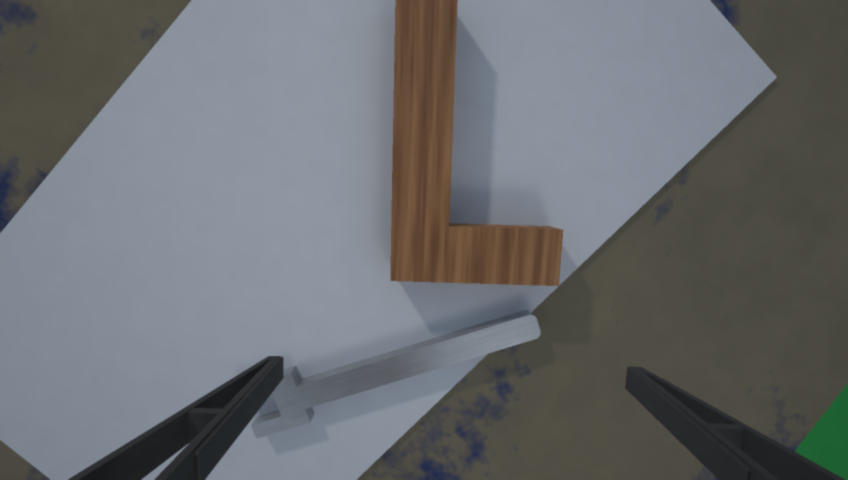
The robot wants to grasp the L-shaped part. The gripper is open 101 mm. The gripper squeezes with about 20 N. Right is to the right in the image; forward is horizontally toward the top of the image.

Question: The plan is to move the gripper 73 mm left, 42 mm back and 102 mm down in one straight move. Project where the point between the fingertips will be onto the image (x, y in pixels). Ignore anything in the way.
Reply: (316, 354)

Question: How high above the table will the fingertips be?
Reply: -1 mm

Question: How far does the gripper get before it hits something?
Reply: About 121 mm

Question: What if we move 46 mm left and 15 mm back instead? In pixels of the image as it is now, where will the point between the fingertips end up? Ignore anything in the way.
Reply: (300, 419)

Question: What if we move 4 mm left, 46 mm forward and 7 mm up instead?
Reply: (444, 217)
